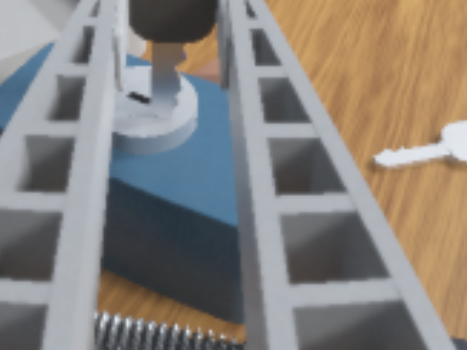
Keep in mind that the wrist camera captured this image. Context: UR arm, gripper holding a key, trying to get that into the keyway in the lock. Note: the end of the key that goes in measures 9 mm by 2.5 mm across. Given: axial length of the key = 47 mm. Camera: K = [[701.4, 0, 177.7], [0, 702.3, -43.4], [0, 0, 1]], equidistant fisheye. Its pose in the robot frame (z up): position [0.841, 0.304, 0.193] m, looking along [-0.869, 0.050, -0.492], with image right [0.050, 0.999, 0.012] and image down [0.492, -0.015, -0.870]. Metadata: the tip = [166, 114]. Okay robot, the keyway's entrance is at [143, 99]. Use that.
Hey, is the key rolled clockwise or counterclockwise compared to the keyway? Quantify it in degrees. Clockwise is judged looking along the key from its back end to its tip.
Unclear from this view: probably between 8° counterclockwise and 40° counterclockwise. I'd look again from closer, or from another side.
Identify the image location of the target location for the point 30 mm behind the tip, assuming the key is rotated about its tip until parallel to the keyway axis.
[166, 22]
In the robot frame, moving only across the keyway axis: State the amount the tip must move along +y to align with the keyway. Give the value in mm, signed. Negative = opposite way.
-5.9
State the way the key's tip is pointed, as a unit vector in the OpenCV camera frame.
[-0.05, 0.85, 0.52]
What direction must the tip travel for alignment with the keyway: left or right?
Left
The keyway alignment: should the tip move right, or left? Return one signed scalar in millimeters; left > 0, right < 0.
6.0
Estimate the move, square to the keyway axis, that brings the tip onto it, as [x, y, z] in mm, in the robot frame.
[-6.7, -5.9, 0.0]
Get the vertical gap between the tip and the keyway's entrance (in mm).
0.2 mm
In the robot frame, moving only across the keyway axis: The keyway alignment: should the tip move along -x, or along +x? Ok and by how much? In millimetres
-x, 6.7 mm
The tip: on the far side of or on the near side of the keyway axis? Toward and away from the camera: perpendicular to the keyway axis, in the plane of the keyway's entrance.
Near side
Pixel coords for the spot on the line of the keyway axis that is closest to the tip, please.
[143, 98]
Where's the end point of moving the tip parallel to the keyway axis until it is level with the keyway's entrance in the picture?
[166, 115]
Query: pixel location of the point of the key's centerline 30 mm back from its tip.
[171, 25]
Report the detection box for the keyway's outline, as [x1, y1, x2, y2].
[126, 91, 161, 108]
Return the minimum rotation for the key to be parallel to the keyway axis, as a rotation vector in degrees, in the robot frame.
[2, -2, 0]
